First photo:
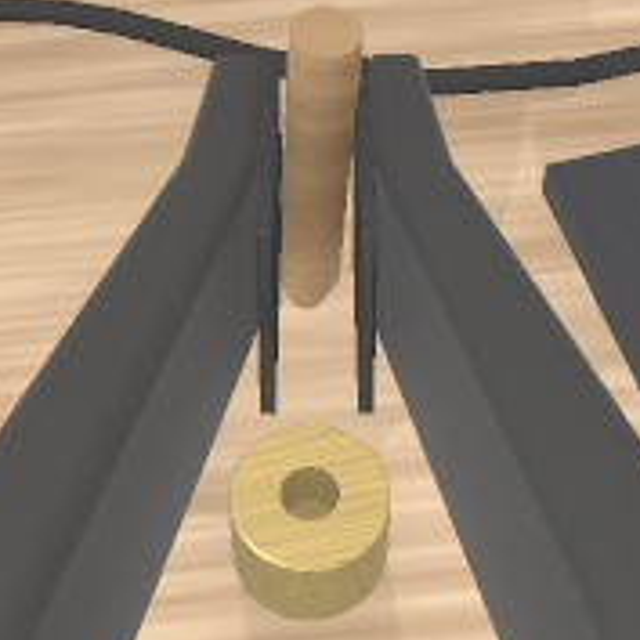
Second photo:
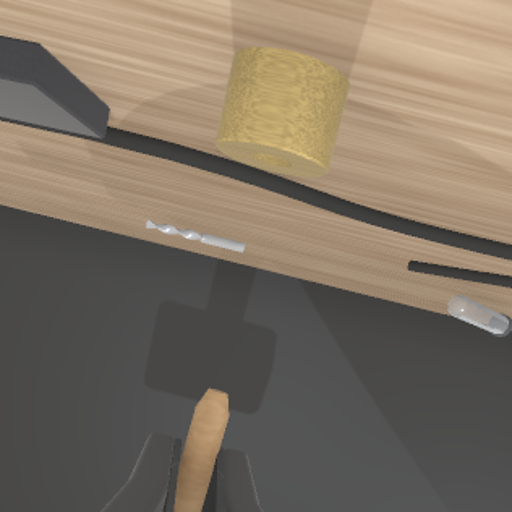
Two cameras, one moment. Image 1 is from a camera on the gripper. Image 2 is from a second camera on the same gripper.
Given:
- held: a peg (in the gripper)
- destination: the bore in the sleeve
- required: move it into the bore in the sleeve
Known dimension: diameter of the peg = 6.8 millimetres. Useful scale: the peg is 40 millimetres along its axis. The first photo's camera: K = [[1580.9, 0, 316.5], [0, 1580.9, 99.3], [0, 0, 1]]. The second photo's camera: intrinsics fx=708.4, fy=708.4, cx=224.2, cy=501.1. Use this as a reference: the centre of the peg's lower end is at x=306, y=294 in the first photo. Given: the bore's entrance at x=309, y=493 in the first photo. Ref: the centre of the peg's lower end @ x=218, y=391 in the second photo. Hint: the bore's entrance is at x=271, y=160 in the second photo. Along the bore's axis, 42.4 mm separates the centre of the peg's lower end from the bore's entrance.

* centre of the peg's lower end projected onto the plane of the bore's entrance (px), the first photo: x=308, y=491
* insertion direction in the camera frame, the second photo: [0.23, -0.94, -0.25]
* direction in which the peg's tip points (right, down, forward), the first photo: [-0.05, 0.69, 0.72]
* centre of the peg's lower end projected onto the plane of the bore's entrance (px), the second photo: x=271, y=160
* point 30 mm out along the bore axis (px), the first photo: x=308, y=361
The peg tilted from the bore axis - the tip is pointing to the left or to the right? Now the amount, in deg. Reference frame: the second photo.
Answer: right, 2.9°
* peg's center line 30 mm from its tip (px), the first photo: x=320, y=105
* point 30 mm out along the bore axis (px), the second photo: x=232, y=327
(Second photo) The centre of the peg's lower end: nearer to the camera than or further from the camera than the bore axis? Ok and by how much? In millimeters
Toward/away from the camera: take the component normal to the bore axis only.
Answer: further, 0.4 mm
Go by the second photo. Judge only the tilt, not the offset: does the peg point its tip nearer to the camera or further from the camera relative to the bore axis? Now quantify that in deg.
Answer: 0.0°
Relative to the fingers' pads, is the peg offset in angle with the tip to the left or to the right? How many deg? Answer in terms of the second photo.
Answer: right, 2.9°
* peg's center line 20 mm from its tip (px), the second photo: x=190, y=486
